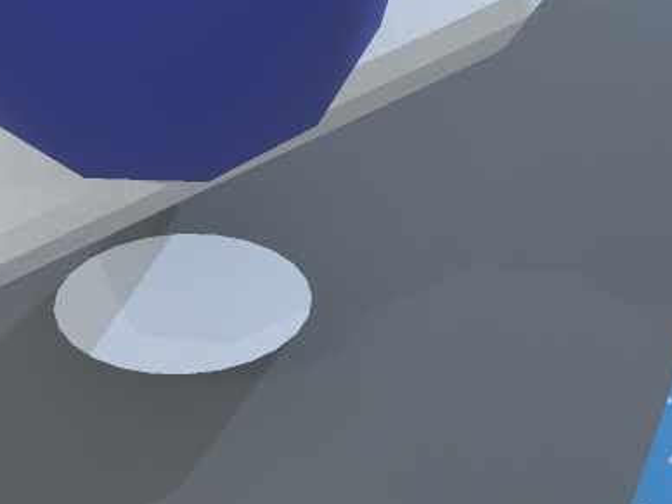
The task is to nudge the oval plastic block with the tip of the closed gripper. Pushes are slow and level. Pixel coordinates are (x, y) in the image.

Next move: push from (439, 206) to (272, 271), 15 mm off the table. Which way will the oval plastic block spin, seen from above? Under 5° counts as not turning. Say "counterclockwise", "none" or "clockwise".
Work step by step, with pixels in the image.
In the image, it goes mostly left.
The center of mass is at (185, 305).
The push's line passes through the center of mass.
Pushing left, through the center of mass, slides it with almost no turn.
Answer: none
